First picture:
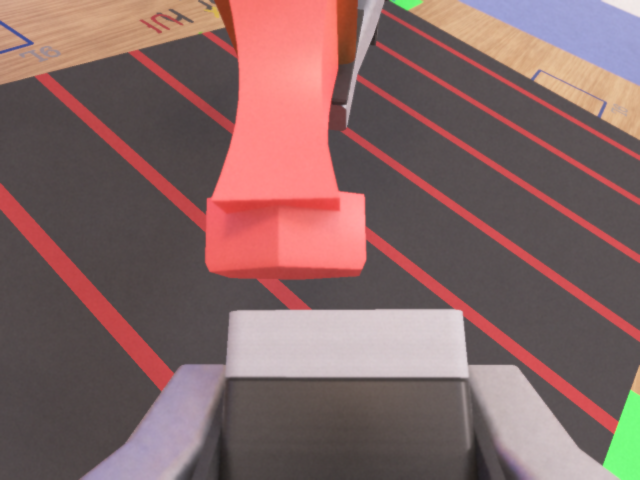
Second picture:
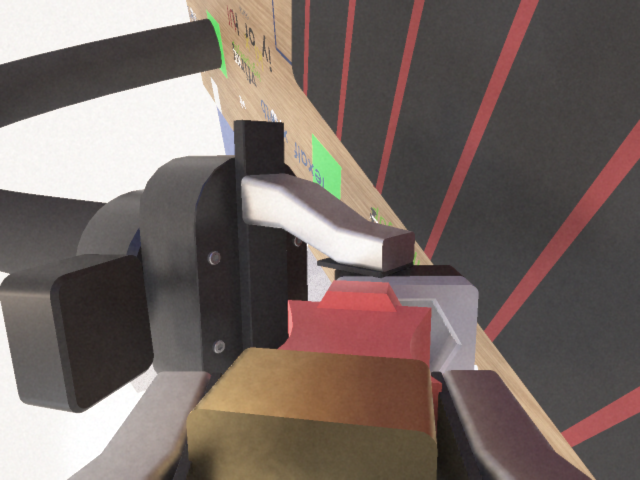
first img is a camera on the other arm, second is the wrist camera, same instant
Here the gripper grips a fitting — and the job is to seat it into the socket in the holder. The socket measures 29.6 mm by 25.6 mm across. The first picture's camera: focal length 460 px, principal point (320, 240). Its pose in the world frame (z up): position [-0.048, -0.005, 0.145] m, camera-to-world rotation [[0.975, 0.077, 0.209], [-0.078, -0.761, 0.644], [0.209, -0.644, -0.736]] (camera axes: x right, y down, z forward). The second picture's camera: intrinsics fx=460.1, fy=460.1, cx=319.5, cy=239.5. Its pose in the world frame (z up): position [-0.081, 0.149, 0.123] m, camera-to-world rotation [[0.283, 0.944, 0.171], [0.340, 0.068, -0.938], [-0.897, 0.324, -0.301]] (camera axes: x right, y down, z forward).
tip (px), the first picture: (290, 274)
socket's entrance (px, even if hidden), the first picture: (344, 329)
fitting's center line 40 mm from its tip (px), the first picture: (290, 52)
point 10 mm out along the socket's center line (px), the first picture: (344, 277)
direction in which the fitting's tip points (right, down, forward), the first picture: [0.01, 0.99, -0.16]
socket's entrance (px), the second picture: (405, 345)
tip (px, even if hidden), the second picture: (361, 324)
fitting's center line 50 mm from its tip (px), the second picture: (328, 435)
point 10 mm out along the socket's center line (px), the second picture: (412, 360)
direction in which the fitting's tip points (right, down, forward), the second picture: [0.19, -0.17, 0.97]
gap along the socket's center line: 7 mm
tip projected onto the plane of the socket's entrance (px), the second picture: (359, 315)
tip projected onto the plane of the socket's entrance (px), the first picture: (289, 317)
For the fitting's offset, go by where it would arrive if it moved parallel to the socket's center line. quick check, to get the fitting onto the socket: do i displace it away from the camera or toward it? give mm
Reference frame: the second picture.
away from the camera, 12 mm
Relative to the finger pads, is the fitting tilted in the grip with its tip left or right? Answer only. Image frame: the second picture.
right
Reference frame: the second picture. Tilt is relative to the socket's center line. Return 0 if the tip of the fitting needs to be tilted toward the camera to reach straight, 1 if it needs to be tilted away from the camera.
0
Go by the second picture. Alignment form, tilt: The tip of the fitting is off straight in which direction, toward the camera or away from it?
The tip is off straight by 3° away from the camera.
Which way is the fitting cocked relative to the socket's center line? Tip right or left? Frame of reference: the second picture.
right
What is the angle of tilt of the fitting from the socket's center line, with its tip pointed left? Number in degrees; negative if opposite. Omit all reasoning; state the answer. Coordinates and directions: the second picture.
-10
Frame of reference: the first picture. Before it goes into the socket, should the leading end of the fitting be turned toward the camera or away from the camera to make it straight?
toward
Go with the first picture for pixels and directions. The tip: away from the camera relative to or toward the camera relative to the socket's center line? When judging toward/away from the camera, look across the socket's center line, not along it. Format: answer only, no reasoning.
toward
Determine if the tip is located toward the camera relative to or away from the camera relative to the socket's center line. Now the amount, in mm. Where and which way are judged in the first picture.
toward, 13 mm
